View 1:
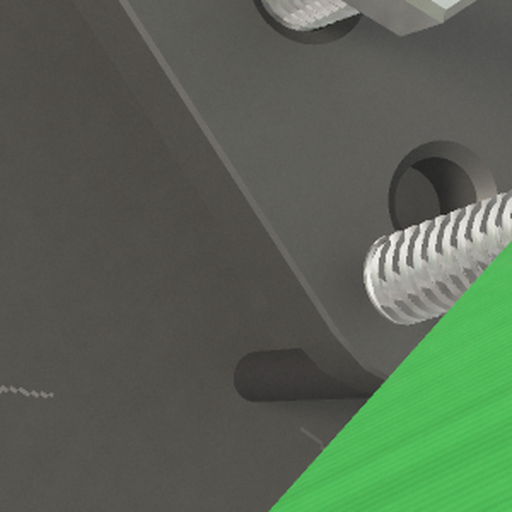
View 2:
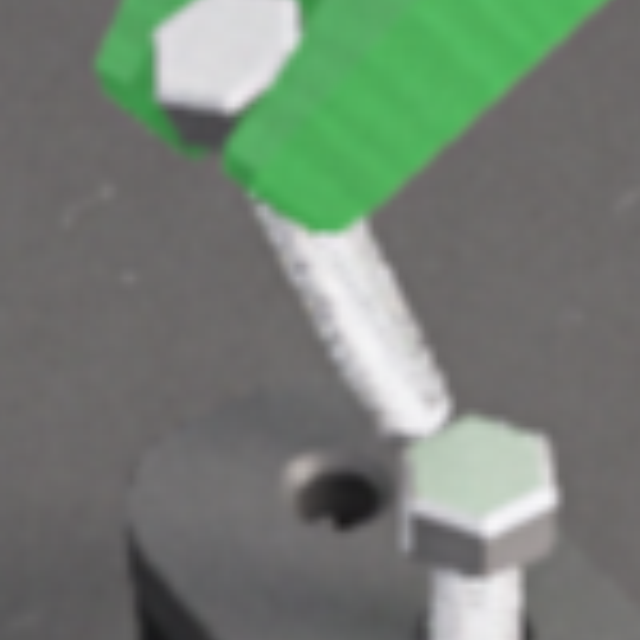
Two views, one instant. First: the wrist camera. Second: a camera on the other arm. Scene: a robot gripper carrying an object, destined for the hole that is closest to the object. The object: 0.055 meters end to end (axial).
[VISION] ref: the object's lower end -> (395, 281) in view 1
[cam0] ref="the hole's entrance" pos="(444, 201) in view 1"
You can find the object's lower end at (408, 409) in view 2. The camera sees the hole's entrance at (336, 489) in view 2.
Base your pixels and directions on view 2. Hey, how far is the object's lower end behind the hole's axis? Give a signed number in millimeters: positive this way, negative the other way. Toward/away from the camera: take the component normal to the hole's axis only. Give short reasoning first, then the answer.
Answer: View 2: tip at (408, 409), hole at (336, 489)
View 1: tip at (395, 281), hole at (444, 201)
Let g be the gap along the axis, d the offset away from view 2's camera, and s the offset to the right in view 2
s ≈ 6.9 mm
In view 2 it looks 7.6 mm out along the axis: 0.7 g + 0.71 d - 0.01 s = 7.6
In view 1 it looks 5.8 mm across the axis (down is positive): 0.99 d - 0.17 s = 5.8
Solving: g = 3.8 mm, d = 7.0 mm
Answer: +7.0
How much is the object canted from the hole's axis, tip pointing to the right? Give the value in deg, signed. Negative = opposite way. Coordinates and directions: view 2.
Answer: +17
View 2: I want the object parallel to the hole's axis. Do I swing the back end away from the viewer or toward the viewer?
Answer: away
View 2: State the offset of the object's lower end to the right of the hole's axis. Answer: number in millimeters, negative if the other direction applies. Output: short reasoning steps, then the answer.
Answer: Tip at (408, 409), hole at (336, 489)
Gap along the axis ≈ 3.8 mm
Pushed straight in, it lands at (408, 437)
Its miss has a component of 71.8 px to the right
Scale that way ≈ 10.33 px/mm
Offset = 71.8 / 10.33 = 7.0 mm
Answer: +7.0
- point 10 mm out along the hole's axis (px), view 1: (505, 190)
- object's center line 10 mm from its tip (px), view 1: (485, 250)
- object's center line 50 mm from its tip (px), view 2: (242, 82)
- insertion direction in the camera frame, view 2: [0.00, 0.75, 0.66]
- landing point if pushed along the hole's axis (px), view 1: (373, 284)
